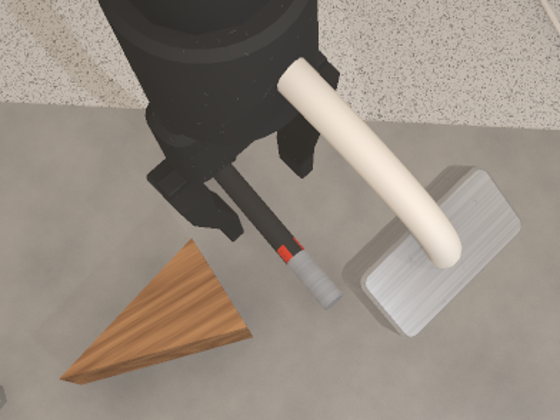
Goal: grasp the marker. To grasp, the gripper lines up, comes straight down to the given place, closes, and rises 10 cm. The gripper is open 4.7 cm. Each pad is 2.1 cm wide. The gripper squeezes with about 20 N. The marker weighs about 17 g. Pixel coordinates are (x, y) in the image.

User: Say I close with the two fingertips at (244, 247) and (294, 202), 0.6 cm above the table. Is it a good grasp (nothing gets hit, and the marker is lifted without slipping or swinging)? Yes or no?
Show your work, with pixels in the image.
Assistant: Way in: clear.
The fingers overlap it by 1.0 cm from their tips.
Width at the pads: 1.6 cm
Once gripped, the pads press on it head-on.
Weight: about 17 g
Center of mass: (268, 225), 0.1 cm horizontally from the middle of where it's gripped
The pads can hold that.
Answer: Yes
